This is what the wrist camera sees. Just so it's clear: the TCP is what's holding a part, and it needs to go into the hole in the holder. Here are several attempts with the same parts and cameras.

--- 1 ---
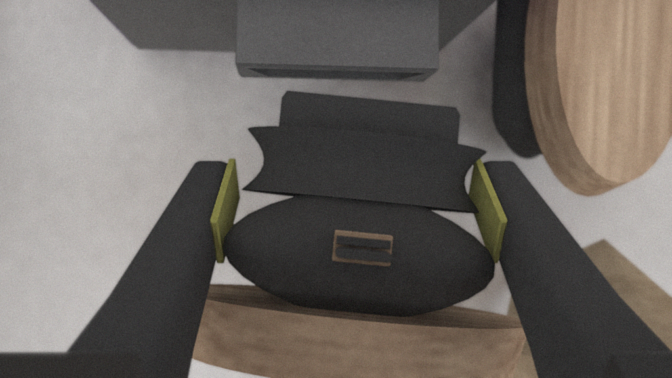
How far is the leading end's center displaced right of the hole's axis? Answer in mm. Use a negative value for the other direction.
5.6

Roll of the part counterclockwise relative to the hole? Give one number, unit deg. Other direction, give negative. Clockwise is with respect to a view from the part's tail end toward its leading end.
6

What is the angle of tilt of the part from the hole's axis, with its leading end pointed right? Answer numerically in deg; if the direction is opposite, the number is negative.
5

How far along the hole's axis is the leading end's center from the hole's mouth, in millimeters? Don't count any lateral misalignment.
4.7 mm

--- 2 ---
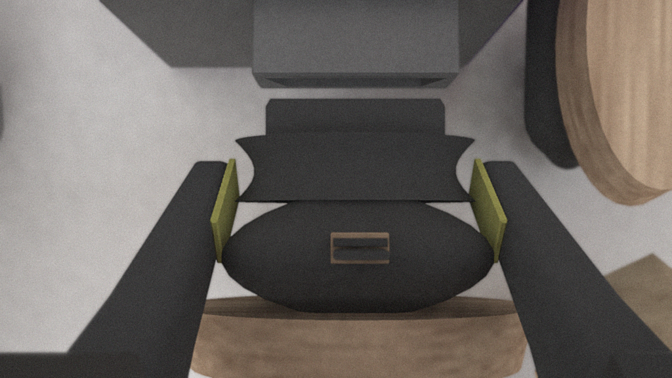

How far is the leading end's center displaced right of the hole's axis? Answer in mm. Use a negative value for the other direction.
0.0

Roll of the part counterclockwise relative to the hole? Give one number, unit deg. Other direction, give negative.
0

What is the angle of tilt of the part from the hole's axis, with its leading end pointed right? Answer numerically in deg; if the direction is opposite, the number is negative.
0

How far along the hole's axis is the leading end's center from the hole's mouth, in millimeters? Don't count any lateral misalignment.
3.2 mm
